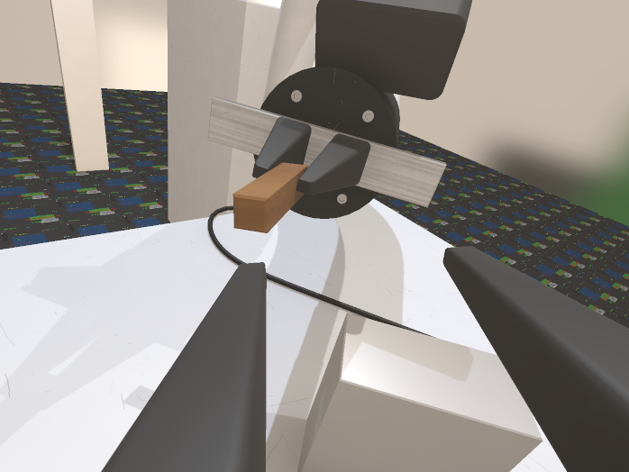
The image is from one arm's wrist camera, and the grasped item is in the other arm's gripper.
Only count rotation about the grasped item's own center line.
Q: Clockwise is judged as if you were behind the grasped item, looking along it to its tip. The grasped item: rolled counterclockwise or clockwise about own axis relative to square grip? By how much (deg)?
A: 10° clockwise
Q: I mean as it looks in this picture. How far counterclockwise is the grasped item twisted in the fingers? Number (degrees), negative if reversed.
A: 10
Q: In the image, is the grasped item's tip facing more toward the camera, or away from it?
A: toward
